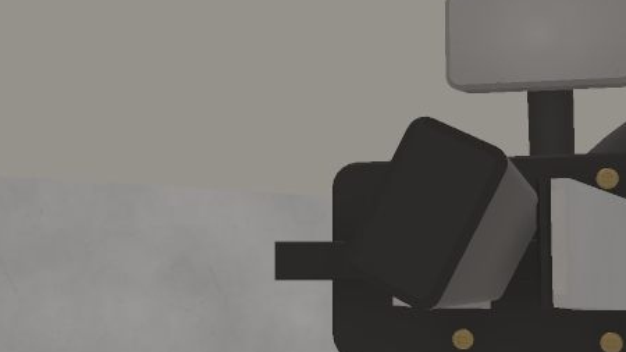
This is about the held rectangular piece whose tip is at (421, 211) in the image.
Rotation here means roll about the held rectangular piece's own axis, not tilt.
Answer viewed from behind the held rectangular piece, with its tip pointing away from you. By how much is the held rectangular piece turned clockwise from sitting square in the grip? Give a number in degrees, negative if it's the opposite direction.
-27
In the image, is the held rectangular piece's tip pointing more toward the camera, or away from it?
toward
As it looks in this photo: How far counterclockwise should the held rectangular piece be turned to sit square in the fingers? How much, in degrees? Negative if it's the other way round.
27
